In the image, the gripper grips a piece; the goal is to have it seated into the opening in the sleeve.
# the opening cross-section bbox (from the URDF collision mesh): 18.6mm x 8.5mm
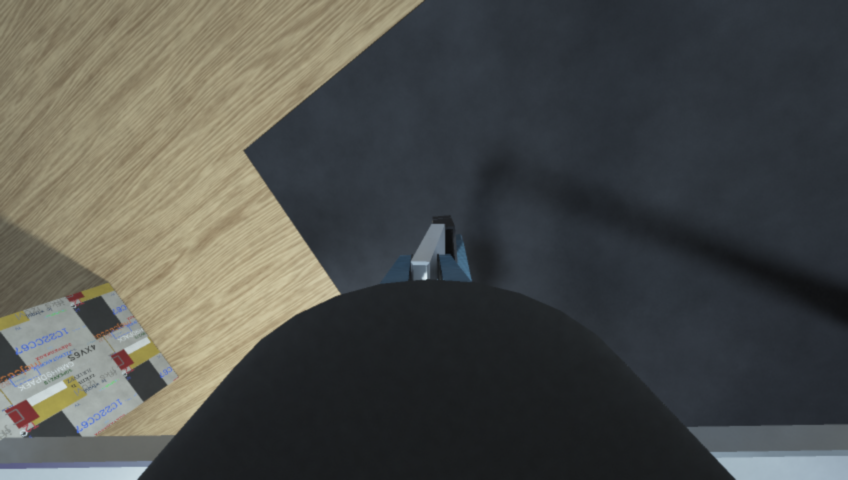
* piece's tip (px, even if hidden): (438, 239)
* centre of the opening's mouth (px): (445, 246)
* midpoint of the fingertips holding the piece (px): (425, 265)
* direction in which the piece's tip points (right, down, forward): [0.14, -0.25, 0.96]
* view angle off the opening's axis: 15 degrees
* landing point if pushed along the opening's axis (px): (438, 239)
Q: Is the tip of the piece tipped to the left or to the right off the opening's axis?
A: right
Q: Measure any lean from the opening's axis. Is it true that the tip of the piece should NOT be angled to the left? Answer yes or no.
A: no
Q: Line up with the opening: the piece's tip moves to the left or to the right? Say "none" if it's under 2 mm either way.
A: right
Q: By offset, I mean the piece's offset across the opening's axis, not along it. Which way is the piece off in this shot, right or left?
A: It's off to the left.
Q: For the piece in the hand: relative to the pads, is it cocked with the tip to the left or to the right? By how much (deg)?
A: 8 degrees right
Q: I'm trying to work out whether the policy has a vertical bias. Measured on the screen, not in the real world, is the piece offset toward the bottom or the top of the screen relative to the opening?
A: Top
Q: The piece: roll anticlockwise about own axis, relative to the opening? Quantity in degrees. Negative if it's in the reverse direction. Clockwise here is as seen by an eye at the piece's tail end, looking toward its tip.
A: -4
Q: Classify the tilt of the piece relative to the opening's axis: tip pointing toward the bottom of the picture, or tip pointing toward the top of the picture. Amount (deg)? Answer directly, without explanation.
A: 1 degree up
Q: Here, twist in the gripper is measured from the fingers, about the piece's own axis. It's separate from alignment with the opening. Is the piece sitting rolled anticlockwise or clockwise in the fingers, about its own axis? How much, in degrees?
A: 0 degrees
